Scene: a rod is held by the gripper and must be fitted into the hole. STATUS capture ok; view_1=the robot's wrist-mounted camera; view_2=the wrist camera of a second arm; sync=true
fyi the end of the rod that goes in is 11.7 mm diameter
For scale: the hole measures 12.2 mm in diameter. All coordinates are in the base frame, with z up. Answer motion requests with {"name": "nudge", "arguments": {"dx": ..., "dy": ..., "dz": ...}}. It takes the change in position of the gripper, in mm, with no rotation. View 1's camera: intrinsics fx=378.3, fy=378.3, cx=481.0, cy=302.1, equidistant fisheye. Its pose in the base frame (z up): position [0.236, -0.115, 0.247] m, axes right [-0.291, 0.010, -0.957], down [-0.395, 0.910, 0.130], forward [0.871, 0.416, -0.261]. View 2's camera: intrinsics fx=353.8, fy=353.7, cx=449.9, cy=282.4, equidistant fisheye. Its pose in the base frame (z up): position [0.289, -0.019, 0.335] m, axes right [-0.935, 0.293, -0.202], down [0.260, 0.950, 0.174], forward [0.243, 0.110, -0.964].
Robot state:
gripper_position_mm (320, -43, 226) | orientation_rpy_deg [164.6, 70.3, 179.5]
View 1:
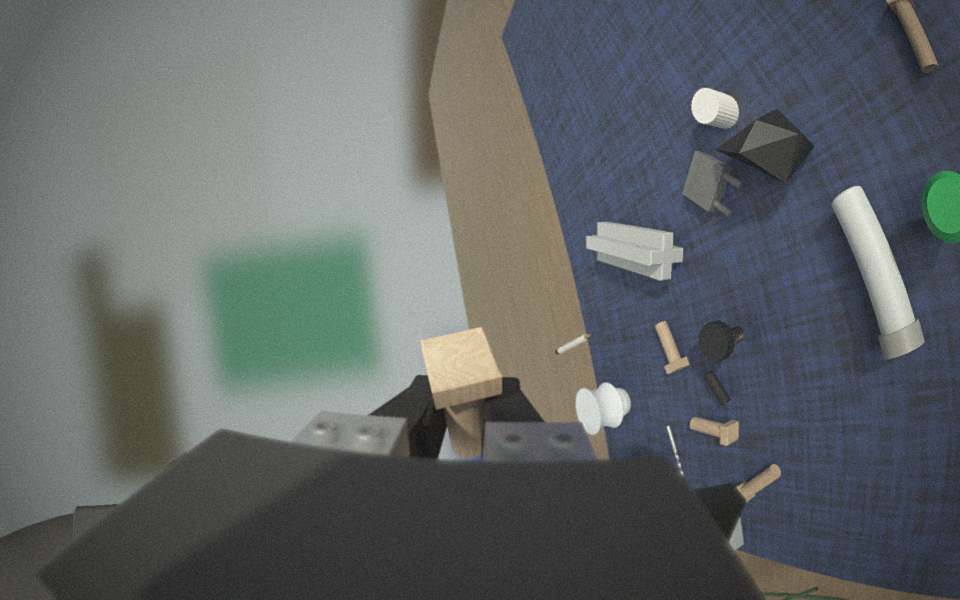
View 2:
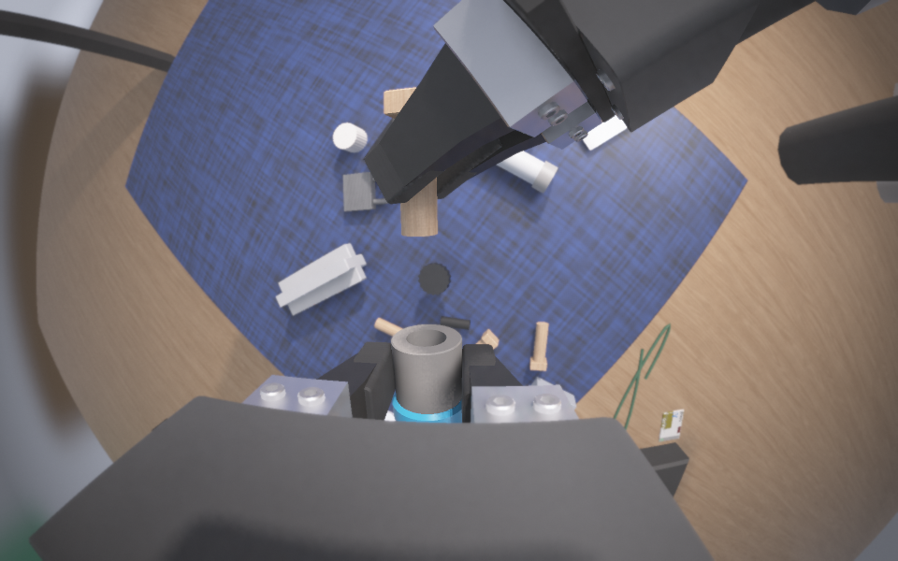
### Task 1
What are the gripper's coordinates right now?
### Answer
(320, -43, 226)
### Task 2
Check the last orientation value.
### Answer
[164.6, 70.3, 179.5]
